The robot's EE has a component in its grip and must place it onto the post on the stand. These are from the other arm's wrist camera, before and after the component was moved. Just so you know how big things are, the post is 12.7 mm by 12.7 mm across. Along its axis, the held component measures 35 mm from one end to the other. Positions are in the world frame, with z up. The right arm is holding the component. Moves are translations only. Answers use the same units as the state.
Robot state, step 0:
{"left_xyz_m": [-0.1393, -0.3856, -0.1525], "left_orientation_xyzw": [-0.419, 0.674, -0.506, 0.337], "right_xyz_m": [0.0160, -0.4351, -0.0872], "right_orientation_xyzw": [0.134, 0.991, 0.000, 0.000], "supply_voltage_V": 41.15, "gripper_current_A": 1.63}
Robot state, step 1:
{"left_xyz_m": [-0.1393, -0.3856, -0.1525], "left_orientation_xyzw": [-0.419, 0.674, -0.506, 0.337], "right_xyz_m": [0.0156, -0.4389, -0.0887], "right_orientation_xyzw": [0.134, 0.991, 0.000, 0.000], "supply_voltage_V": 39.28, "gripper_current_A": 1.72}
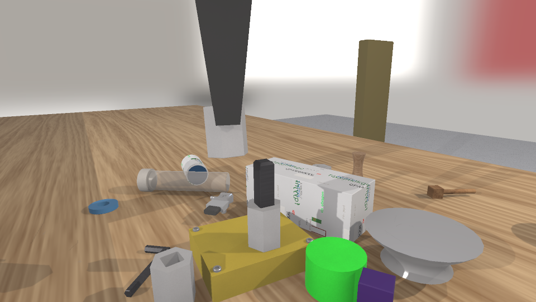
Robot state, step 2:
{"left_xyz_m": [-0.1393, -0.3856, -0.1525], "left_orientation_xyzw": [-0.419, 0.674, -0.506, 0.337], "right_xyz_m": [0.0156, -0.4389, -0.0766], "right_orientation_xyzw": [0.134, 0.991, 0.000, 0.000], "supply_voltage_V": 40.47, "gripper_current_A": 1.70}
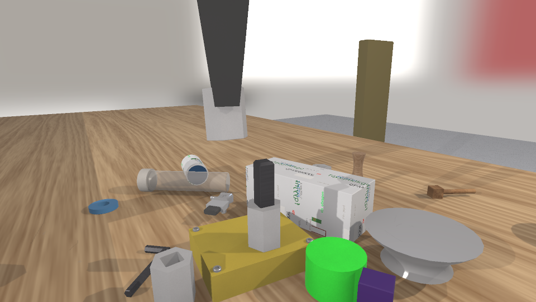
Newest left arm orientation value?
[-0.419, 0.674, -0.506, 0.337]
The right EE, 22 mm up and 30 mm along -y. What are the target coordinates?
[0.0156, -0.4689, -0.0546]
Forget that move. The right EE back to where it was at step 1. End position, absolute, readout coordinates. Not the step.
[0.0156, -0.4389, -0.0887]
